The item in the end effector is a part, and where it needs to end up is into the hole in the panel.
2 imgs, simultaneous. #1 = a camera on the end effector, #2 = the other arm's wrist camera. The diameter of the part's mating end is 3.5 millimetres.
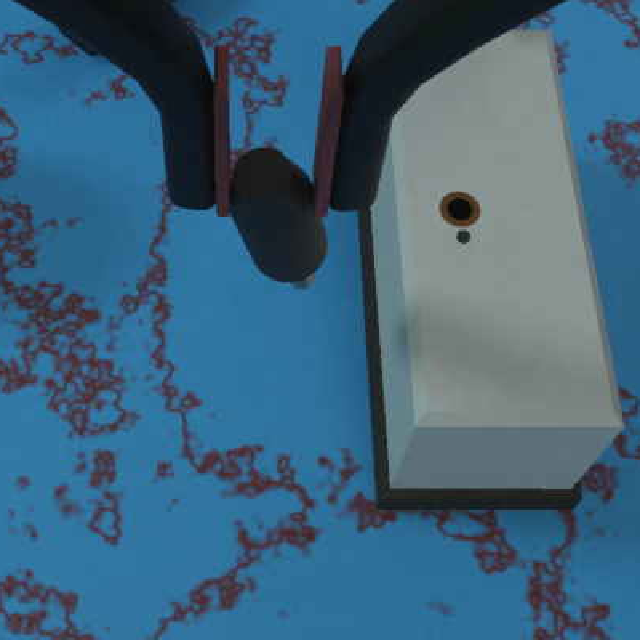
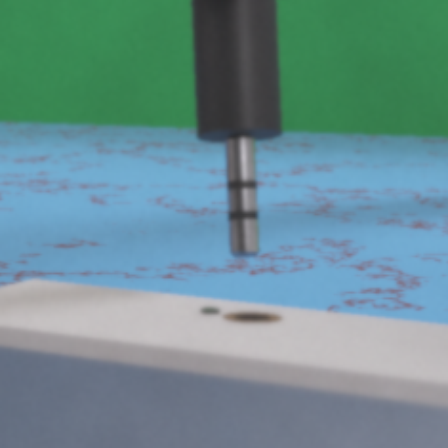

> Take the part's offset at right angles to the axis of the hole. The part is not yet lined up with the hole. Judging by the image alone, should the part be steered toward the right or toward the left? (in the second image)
Toward the right
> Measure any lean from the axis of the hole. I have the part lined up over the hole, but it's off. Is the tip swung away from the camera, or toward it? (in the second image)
Toward the camera.
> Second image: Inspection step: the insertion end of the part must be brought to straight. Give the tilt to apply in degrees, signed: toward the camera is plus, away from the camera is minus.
-13°
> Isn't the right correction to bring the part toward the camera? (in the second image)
Yes
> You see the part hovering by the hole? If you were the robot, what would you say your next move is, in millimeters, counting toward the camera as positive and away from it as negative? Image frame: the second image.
+26.5 mm
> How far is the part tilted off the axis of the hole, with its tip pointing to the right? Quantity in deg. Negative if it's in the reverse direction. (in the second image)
4
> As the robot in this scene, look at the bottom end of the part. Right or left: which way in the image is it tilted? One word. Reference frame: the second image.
right
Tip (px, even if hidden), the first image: x=301, y=278
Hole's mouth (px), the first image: x=459, y=209
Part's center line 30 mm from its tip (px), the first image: x=270, y=198
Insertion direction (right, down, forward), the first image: [0.00, 0.52, 0.85]
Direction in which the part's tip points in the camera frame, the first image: [0.17, 0.37, 0.91]
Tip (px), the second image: x=244, y=257
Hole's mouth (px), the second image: x=252, y=317
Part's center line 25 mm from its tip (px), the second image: x=235, y=41
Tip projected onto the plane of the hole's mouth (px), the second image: x=244, y=275
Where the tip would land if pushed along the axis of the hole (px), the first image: x=301, y=285
